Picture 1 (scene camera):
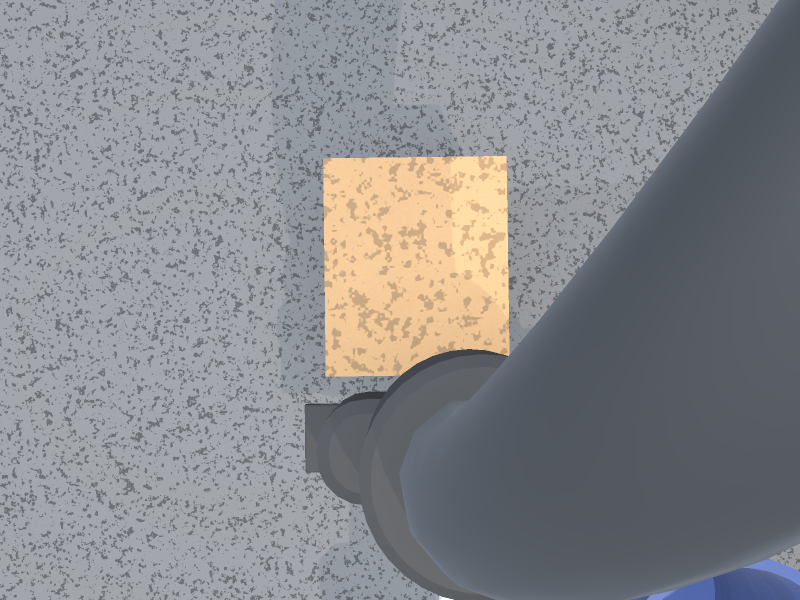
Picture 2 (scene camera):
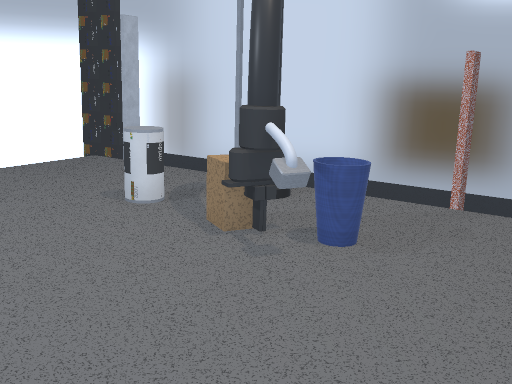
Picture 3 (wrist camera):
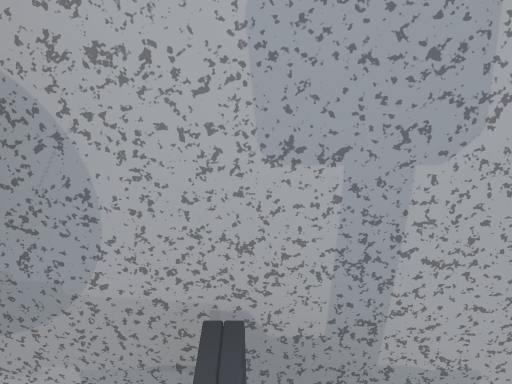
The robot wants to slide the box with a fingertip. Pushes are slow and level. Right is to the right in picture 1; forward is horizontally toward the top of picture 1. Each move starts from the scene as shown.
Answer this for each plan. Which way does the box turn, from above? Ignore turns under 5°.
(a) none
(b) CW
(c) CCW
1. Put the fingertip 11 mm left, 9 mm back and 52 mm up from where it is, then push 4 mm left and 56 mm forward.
a
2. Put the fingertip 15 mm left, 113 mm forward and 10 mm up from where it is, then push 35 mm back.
a
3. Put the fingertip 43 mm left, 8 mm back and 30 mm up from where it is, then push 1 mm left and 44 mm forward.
b
